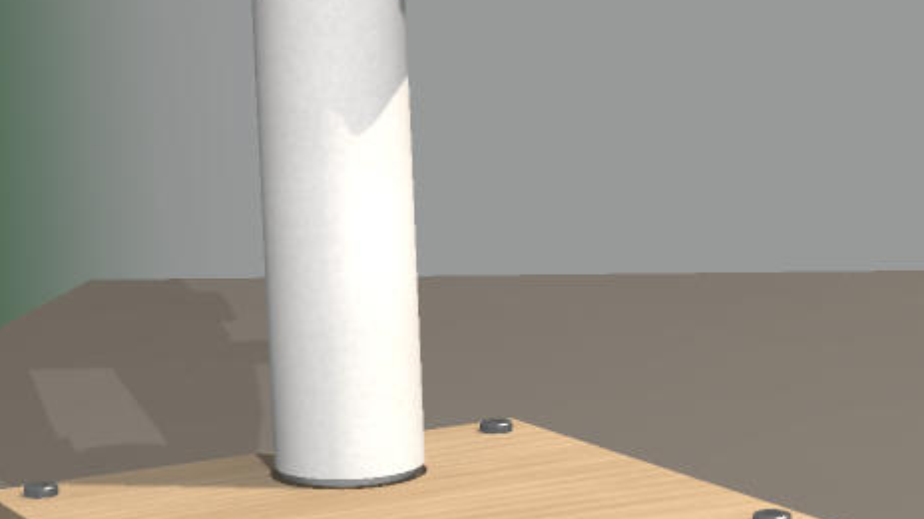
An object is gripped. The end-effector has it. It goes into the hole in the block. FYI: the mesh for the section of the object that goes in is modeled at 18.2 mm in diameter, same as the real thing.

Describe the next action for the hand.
It's lined up and straight, so push it straight in.

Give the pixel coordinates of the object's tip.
(349, 470)

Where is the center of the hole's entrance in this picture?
(348, 471)

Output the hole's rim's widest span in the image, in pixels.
157

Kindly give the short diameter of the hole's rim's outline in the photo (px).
35

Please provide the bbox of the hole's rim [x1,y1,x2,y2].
[270, 454, 426, 489]

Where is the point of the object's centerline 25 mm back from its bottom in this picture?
(340, 266)

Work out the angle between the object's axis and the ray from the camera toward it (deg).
77

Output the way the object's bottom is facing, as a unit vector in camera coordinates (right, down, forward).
[0.05, 0.99, 0.09]

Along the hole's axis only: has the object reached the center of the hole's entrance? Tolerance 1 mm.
yes

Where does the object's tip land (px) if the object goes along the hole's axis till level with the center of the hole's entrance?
(349, 471)
